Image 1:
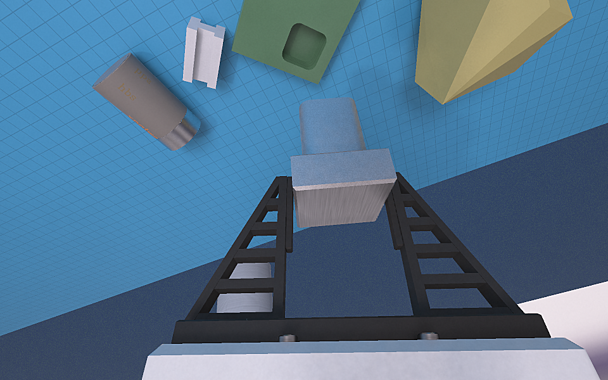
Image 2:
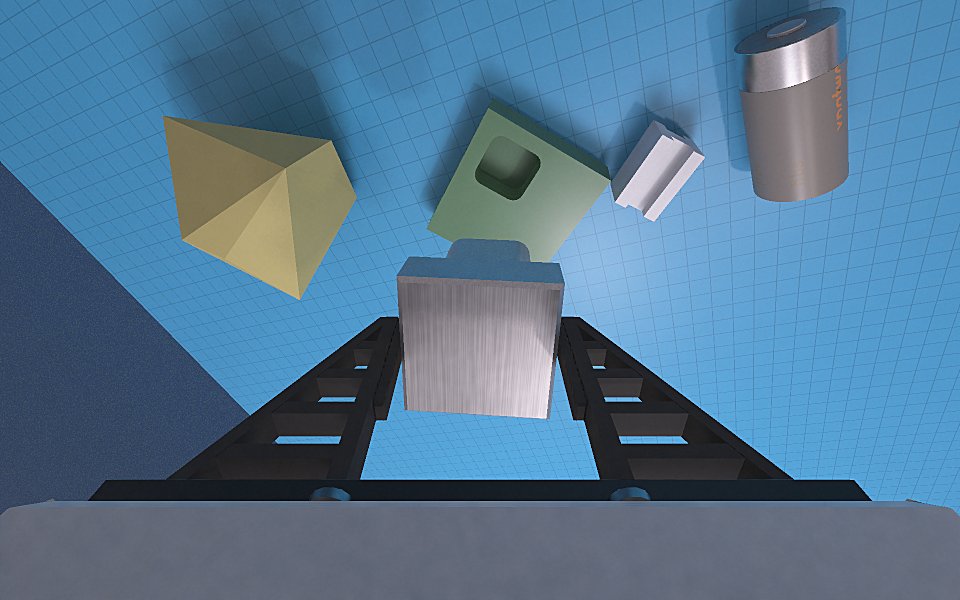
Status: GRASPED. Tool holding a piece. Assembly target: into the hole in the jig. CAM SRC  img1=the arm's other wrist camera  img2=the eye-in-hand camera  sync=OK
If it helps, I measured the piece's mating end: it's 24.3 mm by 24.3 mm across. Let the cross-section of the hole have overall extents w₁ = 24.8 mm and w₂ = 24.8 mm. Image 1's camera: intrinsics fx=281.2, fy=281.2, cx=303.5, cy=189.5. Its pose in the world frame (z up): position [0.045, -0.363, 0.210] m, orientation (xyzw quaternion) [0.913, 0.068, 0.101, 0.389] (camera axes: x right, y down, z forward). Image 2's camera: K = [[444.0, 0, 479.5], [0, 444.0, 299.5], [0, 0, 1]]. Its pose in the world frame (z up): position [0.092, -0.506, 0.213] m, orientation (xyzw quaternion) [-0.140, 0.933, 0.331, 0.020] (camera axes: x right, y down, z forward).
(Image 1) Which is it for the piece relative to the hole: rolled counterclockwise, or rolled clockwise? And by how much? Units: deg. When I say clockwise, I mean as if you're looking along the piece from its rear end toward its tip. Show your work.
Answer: Across its tip, its midline runs from (299, 121) to (353, 117)
Matched to the hole, that would run from (302, 111) to (348, 125)
So it's rolled about 28° counterclockwise
Answer: counterclockwise, 28°
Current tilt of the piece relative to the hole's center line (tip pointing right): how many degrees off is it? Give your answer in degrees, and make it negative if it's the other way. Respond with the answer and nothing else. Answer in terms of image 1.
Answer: 7
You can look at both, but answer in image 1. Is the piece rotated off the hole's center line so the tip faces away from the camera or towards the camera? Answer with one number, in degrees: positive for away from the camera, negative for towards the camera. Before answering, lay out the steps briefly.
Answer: Tip at (326, 119)
30 mm back along its center line: (335, 175)
If it were straight, that would be at (341, 163)
The difference has a component of 11.2 px away from the camera
At about 1.82 px/mm, that's 11.2 / 1.82 = 6.2 mm
Its rear end leans asin(6.2 / 30) = 12° that way, so its tip points towards the camera
Answer: -12
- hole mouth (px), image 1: (304, 47)
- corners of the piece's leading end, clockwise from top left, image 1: (298, 100), (356, 96), (349, 134), (300, 138)
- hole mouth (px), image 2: (507, 169)
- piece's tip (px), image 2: (488, 277)
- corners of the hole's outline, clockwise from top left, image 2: (496, 131), (545, 160), (516, 204), (470, 178)
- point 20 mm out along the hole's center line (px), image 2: (503, 187)
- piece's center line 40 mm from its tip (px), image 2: (479, 343)
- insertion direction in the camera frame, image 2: [0.13, -0.61, 0.78]
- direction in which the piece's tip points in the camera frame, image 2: [0.07, -0.42, 0.91]
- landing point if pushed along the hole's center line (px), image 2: (509, 170)
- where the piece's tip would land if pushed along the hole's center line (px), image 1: (302, 47)
